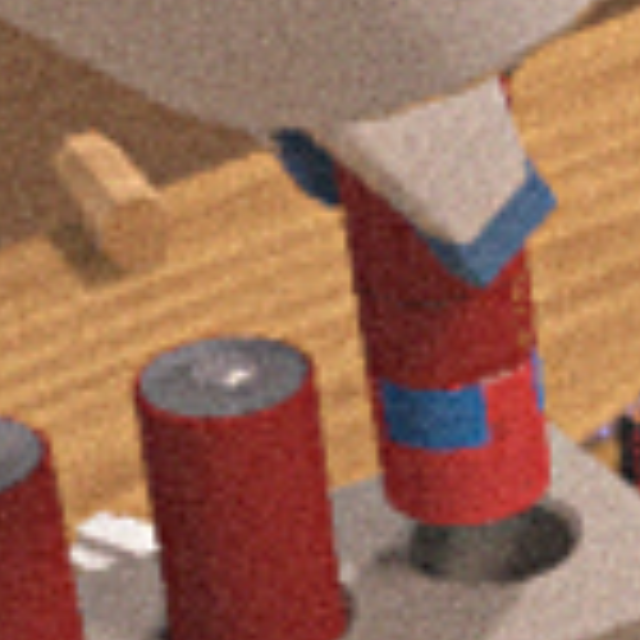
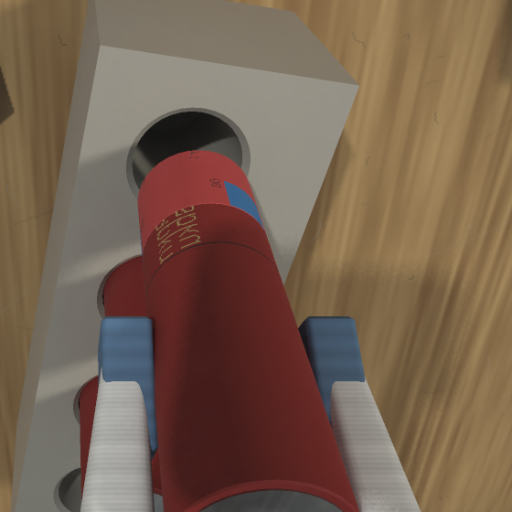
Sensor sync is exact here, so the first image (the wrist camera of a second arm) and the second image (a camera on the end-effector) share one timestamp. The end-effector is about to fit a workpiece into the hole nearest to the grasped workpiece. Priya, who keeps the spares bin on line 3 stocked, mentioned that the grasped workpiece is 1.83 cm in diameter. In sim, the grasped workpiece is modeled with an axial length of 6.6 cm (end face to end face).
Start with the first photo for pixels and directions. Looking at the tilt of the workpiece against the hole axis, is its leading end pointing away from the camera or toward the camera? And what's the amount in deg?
Toward, 1°
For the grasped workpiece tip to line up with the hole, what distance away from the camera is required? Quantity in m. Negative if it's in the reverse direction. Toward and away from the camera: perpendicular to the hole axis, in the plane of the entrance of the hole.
0.0015
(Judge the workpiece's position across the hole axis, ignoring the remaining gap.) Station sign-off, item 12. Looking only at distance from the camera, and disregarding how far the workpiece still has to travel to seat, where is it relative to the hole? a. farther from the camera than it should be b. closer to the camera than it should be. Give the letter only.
b
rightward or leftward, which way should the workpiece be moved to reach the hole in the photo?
rightward
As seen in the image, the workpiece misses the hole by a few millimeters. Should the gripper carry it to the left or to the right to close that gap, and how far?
To the right, 1.9 mm
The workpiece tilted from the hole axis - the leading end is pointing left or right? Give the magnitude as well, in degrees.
Right, 2°
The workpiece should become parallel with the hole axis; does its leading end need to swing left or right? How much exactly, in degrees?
Left, 2°
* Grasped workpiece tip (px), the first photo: (467,484)
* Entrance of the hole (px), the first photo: (489,534)
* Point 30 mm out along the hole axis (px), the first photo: (469,291)
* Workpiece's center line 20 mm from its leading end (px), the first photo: (446,319)
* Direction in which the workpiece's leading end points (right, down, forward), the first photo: [0.04, 0.83, 0.55]
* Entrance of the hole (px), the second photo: (188,166)
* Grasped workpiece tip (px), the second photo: (193,199)
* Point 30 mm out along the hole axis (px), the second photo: (217,263)
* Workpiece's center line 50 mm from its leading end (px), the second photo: (240,428)
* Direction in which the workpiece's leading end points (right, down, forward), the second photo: [0.03, -0.57, 0.82]
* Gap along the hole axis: 0.0075 m
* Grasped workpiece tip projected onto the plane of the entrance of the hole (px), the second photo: (187,178)
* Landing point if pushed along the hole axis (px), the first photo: (472,543)
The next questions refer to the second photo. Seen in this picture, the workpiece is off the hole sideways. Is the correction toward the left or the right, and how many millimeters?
Toward the right, 0.7 mm
